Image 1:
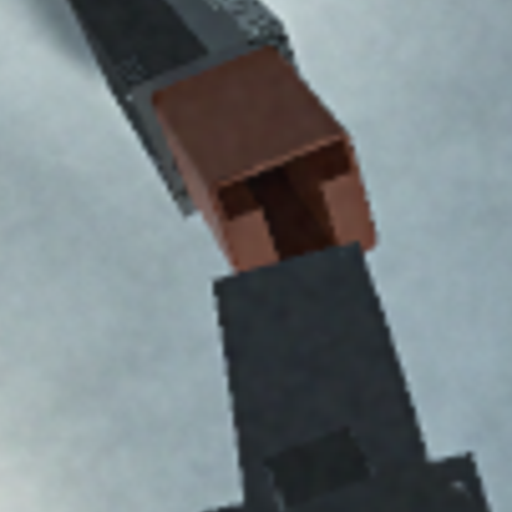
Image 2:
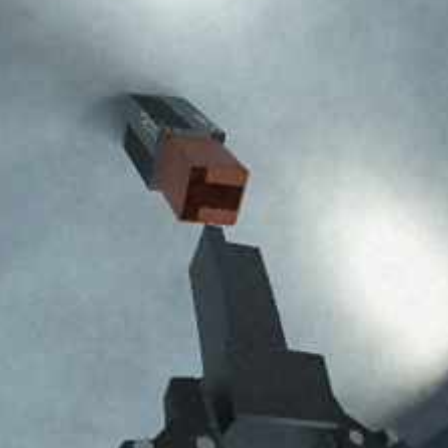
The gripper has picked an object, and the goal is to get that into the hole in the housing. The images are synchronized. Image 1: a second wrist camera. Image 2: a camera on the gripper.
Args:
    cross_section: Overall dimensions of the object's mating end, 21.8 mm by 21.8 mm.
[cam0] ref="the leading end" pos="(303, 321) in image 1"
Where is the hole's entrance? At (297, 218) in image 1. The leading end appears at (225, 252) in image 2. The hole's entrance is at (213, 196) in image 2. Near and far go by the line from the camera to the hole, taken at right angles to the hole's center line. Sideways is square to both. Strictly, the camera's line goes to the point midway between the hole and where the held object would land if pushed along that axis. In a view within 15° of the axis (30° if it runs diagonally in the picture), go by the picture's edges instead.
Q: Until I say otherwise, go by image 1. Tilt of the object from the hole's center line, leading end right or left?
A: right
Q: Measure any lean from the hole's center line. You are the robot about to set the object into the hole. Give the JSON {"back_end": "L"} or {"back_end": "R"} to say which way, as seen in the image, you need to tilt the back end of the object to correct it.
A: {"back_end": "R"}
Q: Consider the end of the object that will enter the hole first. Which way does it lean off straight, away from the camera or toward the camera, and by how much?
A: Away from the camera, 9.1°
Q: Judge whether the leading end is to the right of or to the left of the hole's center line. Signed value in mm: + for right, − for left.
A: -7.7
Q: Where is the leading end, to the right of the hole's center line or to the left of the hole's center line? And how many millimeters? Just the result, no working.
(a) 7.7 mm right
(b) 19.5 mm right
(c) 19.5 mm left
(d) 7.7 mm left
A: d
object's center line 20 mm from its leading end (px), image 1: (324, 409)
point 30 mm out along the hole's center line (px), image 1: (370, 332)
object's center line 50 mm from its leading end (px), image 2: (253, 378)
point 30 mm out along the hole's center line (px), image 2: (244, 238)
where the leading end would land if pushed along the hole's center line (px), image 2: (201, 214)
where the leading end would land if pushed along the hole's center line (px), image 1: (245, 222)
